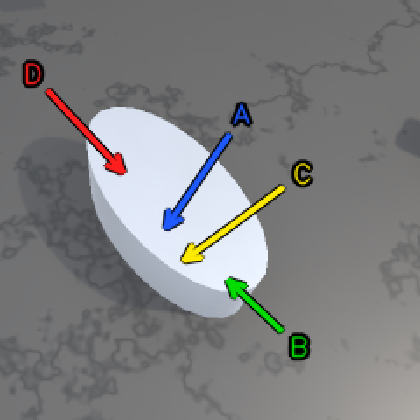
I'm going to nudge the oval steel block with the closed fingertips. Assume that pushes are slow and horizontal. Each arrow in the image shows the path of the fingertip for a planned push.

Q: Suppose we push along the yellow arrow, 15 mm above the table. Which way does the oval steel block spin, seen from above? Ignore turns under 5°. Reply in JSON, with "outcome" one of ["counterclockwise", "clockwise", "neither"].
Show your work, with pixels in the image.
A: The push goes from (281, 188) to (185, 260).
In the image, it goes mostly left.
The center of mass is at (168, 212). Projected to the push's height, it's at (167, 216).
The push's line passes below the center of mass.
Pushing left, below the center of mass, turns it clockwise.
Answer: {"outcome": "clockwise"}
